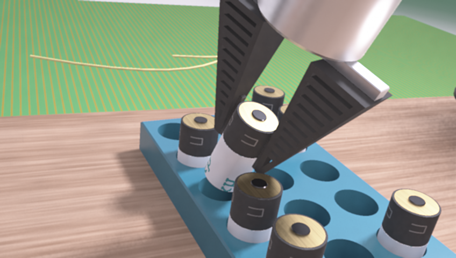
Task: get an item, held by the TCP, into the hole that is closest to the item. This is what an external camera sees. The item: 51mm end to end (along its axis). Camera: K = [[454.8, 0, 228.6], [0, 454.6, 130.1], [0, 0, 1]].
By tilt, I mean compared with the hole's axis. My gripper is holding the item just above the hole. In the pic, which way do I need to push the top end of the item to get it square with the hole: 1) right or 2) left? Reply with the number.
2
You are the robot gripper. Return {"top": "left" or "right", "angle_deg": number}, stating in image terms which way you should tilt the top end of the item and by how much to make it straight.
{"top": "left", "angle_deg": 16}
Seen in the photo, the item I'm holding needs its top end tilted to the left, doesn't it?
Yes
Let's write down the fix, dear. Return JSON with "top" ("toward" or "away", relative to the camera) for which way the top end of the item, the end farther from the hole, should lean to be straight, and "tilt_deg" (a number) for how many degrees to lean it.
{"top": "away", "tilt_deg": 11}
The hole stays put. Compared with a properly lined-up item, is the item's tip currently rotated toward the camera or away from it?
The tip is rotated 11° away from the camera.
